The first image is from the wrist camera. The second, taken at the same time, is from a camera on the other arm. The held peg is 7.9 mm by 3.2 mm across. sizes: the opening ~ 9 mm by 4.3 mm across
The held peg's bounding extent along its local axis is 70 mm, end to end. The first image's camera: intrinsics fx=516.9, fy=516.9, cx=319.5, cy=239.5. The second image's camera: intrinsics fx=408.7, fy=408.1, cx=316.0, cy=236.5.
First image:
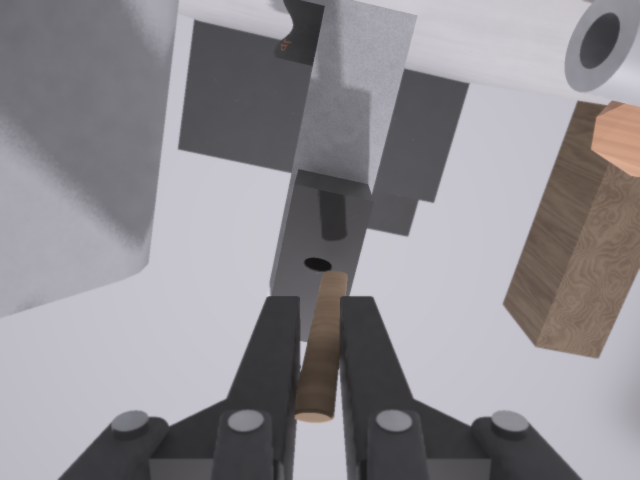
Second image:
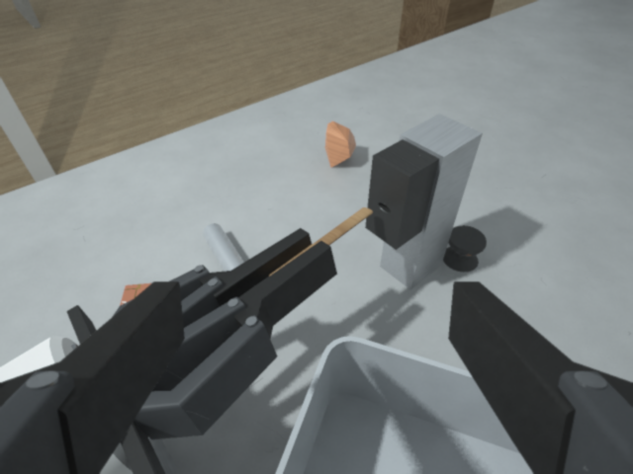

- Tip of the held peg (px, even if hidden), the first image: (335, 274)
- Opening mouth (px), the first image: (318, 264)
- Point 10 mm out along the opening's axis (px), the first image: (317, 276)
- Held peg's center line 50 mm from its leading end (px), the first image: (321, 359)
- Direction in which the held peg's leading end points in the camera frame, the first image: [0.09, -0.31, 0.95]
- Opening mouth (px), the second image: (384, 208)
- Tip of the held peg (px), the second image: (368, 209)
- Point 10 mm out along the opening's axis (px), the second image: (371, 215)
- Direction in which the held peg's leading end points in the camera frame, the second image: [0.71, -0.51, 0.49]
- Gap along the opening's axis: 7 mm
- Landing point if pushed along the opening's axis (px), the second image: (377, 204)
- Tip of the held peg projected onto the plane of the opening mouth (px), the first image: (334, 265)
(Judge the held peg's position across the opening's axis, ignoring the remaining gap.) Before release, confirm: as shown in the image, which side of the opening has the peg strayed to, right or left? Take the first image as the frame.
Right
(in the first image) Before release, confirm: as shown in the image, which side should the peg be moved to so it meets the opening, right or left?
Left
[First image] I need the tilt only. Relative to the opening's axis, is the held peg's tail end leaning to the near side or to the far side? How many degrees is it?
Near side, 1 degree
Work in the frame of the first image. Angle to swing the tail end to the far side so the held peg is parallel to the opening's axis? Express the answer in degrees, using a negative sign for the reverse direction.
+1
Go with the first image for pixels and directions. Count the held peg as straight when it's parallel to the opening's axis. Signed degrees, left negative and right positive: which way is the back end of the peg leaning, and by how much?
-4°
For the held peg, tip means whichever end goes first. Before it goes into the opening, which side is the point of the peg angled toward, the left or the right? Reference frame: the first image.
It's angled toward the right.
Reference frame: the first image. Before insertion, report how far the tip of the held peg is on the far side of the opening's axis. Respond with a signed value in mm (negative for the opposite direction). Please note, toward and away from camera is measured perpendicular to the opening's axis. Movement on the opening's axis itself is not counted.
0
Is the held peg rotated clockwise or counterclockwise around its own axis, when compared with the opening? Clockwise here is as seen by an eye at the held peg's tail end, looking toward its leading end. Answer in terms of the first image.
Counterclockwise
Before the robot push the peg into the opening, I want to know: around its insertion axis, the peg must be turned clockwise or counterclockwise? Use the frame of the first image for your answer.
Clockwise
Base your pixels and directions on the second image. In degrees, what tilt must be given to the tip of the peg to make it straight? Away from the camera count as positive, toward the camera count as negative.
-2°
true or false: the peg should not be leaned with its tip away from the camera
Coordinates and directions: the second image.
true
